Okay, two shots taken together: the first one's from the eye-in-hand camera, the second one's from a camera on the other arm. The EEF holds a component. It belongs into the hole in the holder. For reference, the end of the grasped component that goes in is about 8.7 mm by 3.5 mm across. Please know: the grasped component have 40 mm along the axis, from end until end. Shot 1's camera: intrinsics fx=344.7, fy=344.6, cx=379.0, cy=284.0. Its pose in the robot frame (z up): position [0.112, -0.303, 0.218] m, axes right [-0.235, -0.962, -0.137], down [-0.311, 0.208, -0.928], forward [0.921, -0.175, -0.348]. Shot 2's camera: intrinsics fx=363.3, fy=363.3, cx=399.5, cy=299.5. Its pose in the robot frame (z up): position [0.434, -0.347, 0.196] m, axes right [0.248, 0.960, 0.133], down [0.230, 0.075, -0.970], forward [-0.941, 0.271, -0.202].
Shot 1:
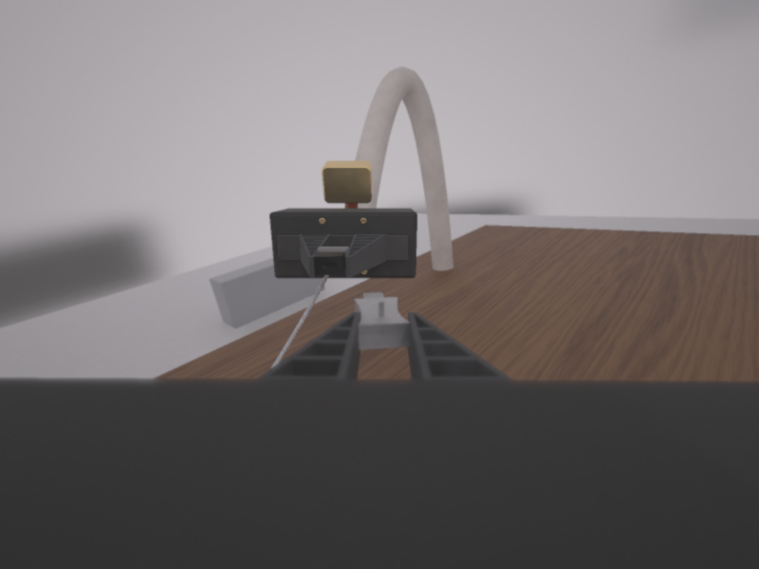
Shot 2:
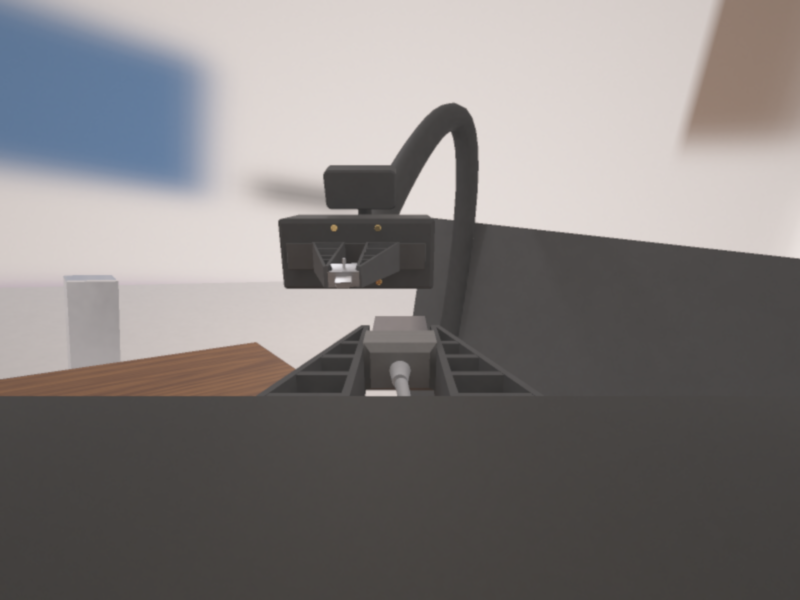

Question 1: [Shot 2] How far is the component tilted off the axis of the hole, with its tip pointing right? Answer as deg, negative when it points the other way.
7

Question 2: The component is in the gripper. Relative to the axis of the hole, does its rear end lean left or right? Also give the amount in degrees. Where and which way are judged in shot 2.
left, 7 deg

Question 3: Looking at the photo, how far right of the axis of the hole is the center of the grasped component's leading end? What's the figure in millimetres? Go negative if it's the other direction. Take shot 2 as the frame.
-28.0

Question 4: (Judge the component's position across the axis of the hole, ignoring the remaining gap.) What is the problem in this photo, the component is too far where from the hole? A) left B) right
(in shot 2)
A

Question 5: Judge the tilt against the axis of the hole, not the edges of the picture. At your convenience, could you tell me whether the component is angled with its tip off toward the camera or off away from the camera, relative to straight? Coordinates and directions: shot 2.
Toward

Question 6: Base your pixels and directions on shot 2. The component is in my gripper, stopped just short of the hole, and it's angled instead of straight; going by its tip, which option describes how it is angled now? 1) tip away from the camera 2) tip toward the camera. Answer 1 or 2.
2

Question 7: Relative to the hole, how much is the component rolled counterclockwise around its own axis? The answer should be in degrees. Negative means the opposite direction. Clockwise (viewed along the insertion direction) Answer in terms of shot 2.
0

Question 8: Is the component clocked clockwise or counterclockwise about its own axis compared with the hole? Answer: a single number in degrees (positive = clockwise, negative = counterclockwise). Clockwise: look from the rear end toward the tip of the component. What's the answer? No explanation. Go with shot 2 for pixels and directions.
0

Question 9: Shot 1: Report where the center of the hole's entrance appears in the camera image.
(328, 265)

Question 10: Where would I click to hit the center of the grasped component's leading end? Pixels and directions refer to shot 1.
(372, 296)

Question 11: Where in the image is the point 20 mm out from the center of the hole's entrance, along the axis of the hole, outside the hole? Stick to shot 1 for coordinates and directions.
(323, 273)

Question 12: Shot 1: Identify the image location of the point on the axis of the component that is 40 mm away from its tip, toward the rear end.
(384, 336)

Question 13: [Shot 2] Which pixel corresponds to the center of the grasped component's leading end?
(343, 285)

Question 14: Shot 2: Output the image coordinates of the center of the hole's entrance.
(399, 331)

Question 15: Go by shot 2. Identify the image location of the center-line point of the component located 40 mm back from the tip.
(344, 270)

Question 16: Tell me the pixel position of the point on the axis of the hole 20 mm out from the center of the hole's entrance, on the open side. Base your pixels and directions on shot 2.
(399, 313)

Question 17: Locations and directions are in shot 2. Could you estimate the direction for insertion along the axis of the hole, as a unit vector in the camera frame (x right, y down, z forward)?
[0.00, 0.28, -0.96]

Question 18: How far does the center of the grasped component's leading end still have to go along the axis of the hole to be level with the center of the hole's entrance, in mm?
63.1 mm

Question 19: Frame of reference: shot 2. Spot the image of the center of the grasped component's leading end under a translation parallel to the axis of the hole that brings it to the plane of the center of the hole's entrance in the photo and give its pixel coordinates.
(315, 329)

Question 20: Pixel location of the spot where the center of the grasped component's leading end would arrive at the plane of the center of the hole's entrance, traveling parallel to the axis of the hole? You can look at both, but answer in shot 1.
(376, 264)
